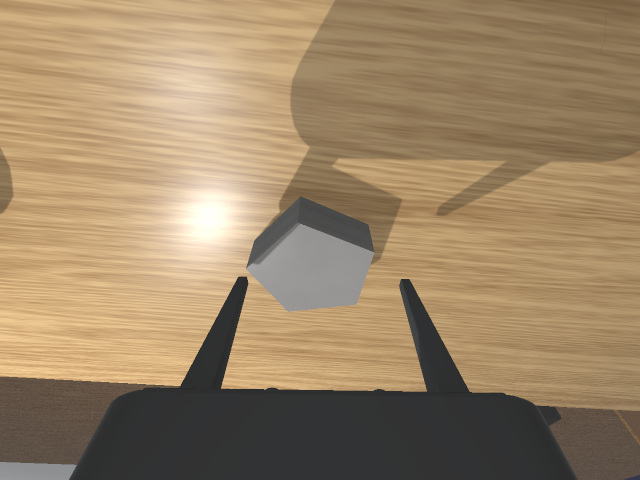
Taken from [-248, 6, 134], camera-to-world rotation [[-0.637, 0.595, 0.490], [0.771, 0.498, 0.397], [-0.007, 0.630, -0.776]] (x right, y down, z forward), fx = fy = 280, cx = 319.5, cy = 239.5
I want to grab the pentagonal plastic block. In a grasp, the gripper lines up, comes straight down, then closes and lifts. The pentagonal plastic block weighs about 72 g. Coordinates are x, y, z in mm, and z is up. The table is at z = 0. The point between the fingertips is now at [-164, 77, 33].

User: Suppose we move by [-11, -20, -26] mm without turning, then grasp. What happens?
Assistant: A finger catches its edge, and pushes it aside.
